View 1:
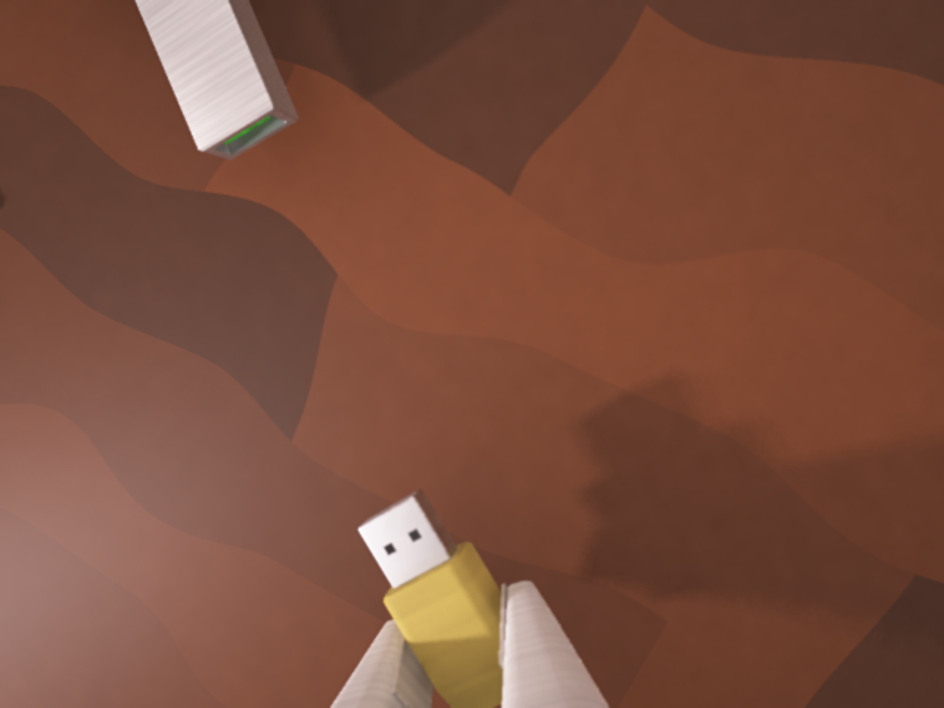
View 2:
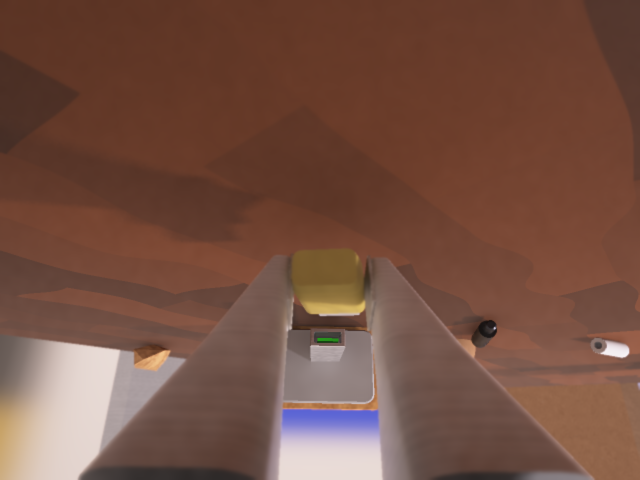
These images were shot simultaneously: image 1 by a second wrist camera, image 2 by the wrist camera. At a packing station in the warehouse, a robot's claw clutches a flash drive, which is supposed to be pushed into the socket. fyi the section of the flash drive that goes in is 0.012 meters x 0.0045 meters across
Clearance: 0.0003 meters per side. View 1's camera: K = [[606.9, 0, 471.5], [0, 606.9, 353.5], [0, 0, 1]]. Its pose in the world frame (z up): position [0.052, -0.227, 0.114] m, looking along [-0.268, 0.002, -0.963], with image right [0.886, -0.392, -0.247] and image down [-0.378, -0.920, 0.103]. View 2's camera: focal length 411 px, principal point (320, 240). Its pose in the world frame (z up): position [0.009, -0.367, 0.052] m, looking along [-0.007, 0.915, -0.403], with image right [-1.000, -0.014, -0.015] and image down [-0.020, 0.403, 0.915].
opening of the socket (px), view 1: (250, 135)
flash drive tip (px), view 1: (389, 508)
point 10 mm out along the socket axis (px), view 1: (272, 188)
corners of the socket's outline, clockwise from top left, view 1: (213, 149), (270, 114), (287, 122), (231, 155)
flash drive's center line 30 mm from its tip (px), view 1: (481, 661)
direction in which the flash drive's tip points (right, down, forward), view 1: [-0.52, -0.85, 0.04]
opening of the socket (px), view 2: (327, 337)
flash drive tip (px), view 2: (339, 308)
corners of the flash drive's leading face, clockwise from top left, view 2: (319, 301), (359, 300), (359, 315), (319, 316)
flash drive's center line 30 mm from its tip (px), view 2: (327, 275)
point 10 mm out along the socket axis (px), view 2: (328, 333)
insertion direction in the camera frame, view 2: [-0.01, 0.40, 0.91]
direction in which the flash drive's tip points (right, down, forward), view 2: [0.14, 0.41, 0.90]
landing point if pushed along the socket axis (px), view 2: (330, 346)
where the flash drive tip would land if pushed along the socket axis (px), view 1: (230, 133)
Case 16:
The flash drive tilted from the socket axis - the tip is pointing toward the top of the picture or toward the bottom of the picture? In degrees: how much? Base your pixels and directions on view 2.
down, 0.5°
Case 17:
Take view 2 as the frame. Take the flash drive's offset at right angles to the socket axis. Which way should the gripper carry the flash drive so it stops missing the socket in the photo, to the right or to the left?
It should carry it to the left.
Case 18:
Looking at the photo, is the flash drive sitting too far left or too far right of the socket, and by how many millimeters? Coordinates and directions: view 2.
Too far right, 1 mm
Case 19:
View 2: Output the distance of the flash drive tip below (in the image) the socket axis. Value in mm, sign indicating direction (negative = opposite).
+4
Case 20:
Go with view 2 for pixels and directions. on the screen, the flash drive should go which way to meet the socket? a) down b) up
b
